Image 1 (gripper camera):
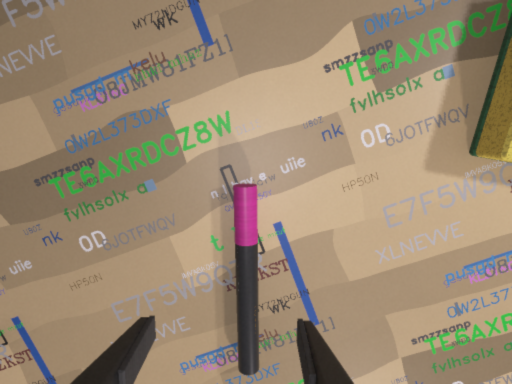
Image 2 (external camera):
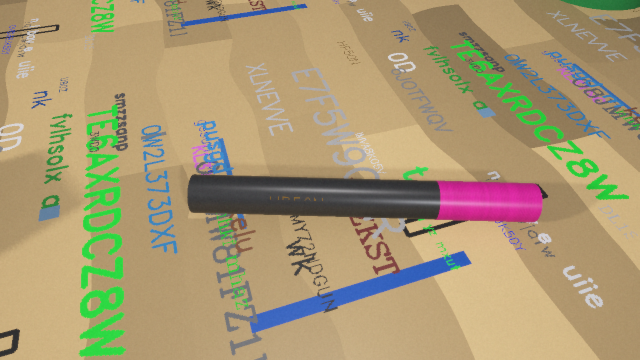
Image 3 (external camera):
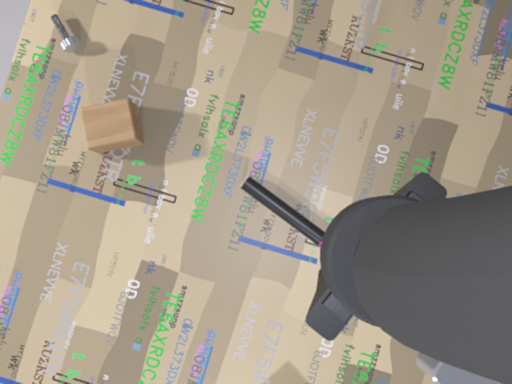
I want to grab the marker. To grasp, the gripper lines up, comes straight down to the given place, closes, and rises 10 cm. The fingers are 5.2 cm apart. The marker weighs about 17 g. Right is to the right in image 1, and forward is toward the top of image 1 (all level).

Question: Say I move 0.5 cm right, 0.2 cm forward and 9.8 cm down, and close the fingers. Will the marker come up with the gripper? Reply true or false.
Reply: false

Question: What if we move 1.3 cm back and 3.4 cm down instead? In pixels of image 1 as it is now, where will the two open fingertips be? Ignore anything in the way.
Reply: [179, 308] and [287, 310]

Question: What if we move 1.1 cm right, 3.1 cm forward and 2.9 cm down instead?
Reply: [196, 223] and [314, 225]

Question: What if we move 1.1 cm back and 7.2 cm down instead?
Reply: [194, 269] and [281, 271]

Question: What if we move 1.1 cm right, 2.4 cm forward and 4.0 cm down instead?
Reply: [202, 231] and [311, 233]
